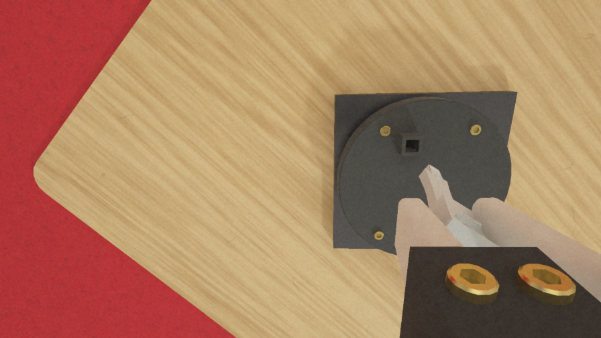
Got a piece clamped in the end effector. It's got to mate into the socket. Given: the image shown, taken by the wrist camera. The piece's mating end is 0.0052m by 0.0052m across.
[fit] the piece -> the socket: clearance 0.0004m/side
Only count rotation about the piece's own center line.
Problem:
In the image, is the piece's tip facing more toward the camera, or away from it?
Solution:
away
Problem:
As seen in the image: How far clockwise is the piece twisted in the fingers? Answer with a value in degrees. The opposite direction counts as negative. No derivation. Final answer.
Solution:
30
